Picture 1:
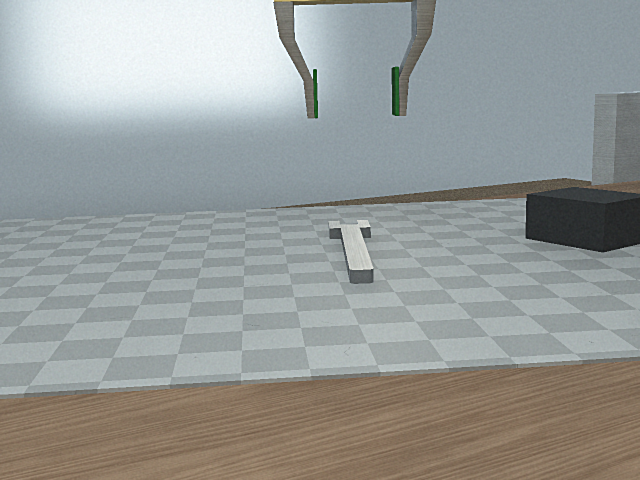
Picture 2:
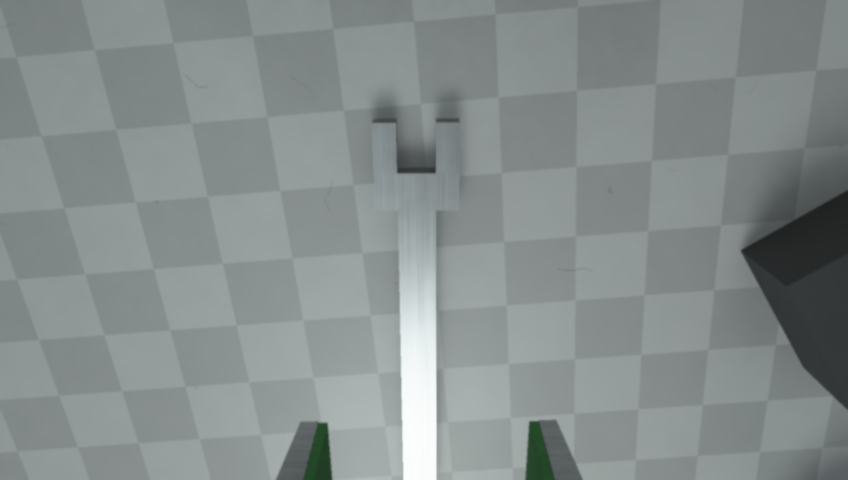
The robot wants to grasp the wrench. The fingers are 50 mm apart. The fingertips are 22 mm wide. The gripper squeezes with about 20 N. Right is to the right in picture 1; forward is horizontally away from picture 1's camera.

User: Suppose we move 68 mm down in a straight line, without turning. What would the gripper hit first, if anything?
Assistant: Nothing
